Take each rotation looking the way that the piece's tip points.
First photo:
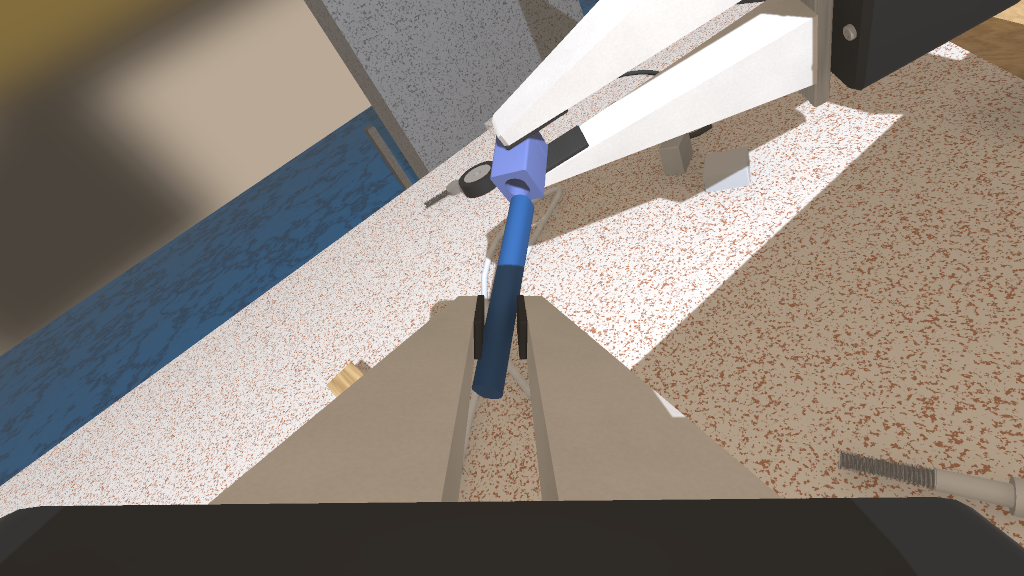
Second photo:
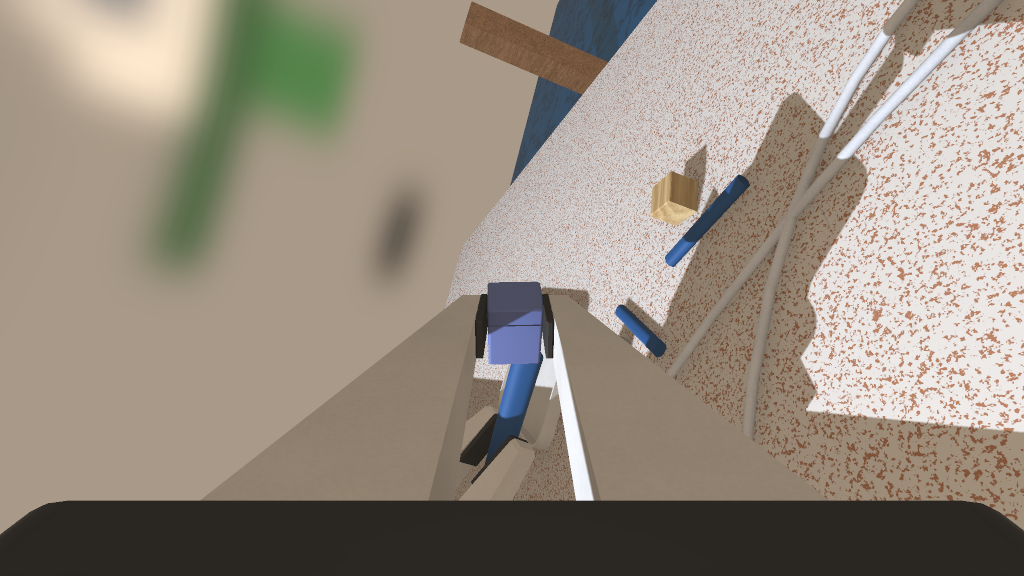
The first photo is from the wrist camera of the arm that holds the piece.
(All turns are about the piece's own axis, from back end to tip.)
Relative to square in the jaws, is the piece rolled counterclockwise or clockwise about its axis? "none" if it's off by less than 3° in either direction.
counterclockwise
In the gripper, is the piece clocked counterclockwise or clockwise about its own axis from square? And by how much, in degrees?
counterclockwise, 26°
